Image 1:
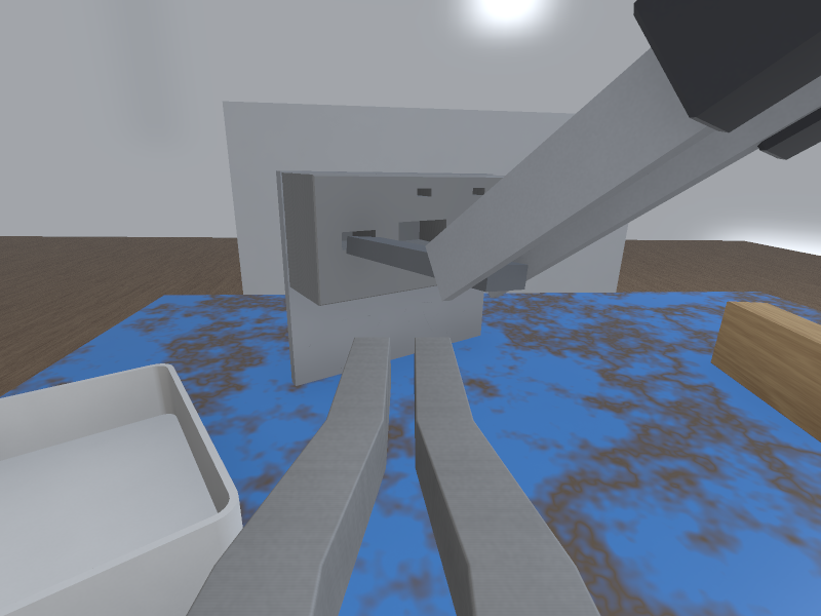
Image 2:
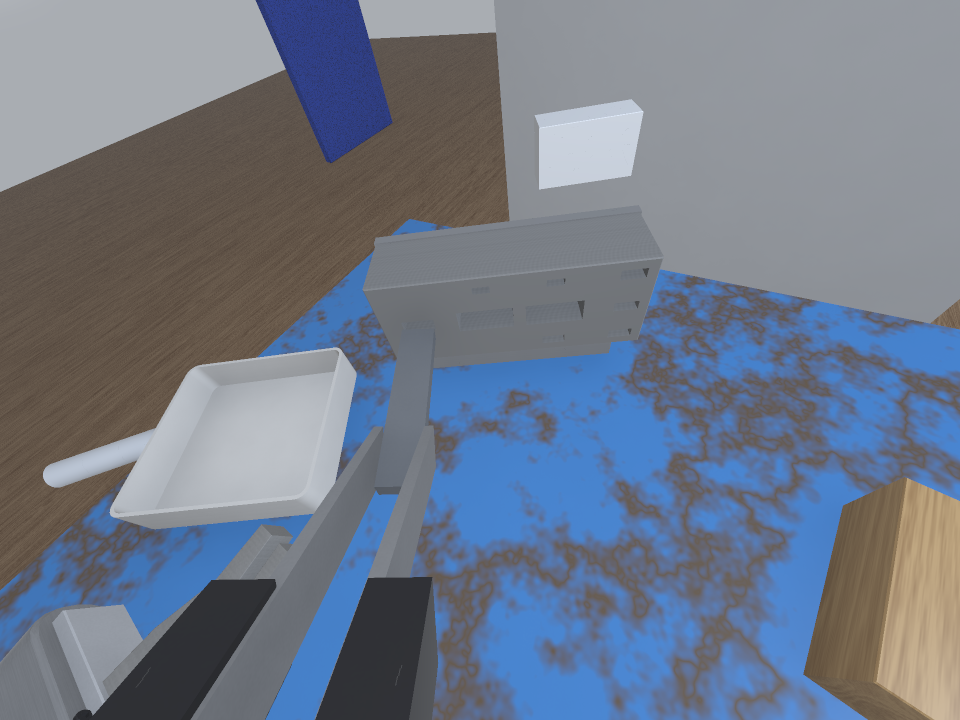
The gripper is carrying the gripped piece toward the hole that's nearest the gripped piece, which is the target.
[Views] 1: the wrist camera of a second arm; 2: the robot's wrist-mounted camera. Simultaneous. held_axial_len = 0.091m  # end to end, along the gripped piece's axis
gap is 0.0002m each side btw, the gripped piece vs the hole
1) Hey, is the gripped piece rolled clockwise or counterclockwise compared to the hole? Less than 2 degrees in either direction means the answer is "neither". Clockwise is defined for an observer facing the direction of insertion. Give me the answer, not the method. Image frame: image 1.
Clockwise
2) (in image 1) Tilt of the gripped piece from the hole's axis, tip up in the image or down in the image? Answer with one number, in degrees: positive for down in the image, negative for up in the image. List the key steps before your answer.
Tip at x=363, y=245
50 mm back along its center line: x=427, y=259
If it were straight, that would be at x=426, y=264
The difference has a component of 5.5 px up in the image
At about 2.59 px/mm, that's 5.5 / 2.59 = 2.1 mm
Its rear end leans asin(2.1 / 50) = 2° that way, so its tip points down in the image
So: 2
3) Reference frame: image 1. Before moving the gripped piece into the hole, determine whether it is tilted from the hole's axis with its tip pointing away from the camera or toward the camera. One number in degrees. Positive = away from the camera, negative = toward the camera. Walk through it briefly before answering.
If it were straight, the gripped piece would be seen about 30° from end-on
It's seen about 30° from end-on
Its rear end leans 30 - 30 = 0°
So: 0
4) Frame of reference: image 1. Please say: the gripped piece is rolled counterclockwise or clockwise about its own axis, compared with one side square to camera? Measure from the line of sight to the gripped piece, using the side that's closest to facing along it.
Counterclockwise
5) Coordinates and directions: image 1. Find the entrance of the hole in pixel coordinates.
x=359, y=240
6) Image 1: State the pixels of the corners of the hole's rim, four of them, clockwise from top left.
x=341, y=232, x=375, y=229, x=375, y=247, x=342, y=250
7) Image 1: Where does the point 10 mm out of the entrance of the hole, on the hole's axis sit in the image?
x=369, y=243
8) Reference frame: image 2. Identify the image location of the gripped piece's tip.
x=419, y=334
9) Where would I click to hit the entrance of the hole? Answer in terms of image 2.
x=418, y=326
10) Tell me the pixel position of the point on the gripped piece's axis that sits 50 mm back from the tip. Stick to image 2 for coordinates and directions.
x=409, y=407
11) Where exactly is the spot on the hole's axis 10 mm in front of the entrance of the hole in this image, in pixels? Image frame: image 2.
x=417, y=339
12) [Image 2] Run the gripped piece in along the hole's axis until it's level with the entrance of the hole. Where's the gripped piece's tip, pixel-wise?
x=419, y=328
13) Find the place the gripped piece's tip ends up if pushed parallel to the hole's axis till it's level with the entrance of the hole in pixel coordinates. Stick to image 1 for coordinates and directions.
x=359, y=243
